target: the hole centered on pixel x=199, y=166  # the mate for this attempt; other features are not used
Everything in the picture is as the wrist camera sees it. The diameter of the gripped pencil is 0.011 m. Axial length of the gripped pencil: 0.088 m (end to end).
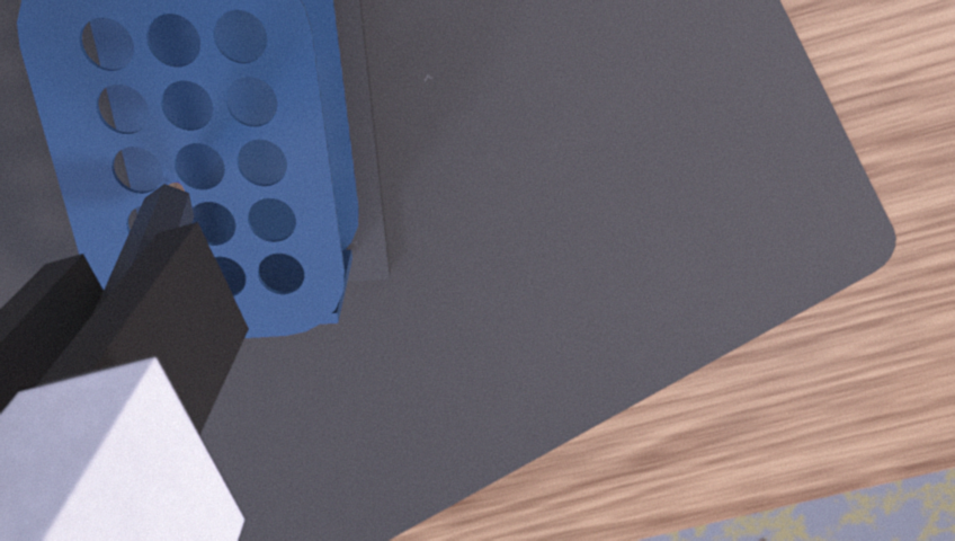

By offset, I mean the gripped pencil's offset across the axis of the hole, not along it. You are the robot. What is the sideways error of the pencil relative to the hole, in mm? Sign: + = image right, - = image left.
-4.9 mm
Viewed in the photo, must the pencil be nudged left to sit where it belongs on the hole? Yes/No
No
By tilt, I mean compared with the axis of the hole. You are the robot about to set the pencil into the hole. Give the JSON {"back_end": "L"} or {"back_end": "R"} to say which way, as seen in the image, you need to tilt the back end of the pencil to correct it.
{"back_end": "L"}
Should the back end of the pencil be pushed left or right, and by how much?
Left, 10°
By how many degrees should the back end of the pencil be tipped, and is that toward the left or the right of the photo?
10°, toward the left.
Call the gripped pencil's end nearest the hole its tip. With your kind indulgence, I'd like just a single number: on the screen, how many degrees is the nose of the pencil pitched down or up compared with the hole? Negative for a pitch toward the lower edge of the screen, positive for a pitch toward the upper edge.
-2°
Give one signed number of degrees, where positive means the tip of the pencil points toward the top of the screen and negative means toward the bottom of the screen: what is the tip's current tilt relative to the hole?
-2
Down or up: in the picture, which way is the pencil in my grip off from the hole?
down
